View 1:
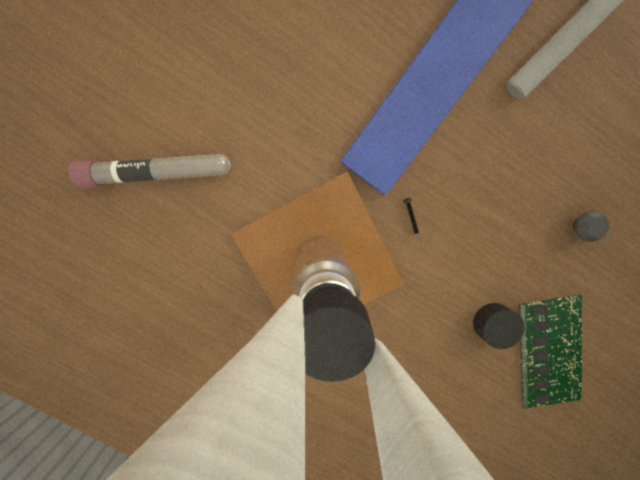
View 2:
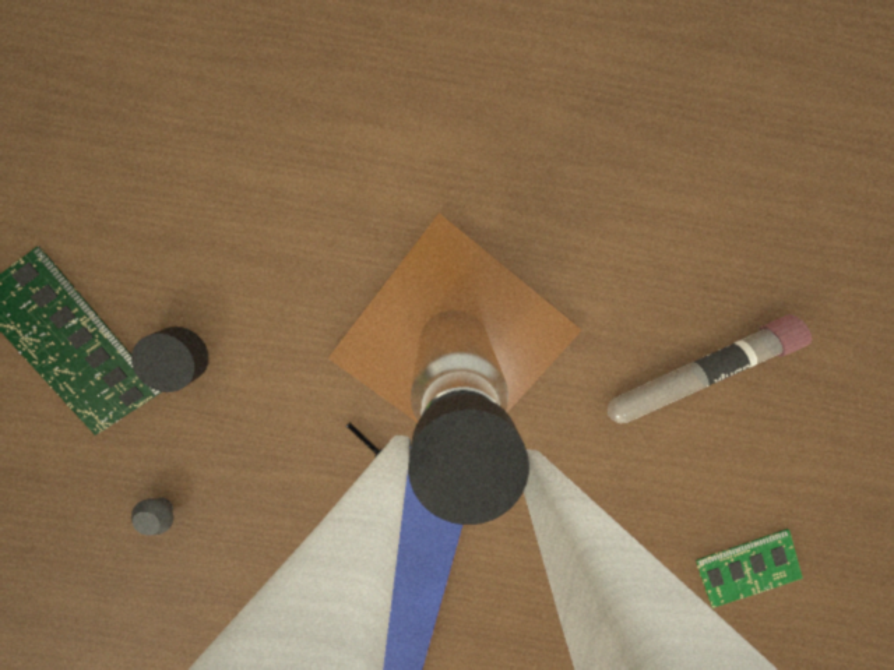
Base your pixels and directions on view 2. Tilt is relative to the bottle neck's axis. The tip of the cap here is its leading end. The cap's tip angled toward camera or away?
away
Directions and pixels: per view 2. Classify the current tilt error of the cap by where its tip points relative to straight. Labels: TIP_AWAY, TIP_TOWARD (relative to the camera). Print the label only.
TIP_AWAY
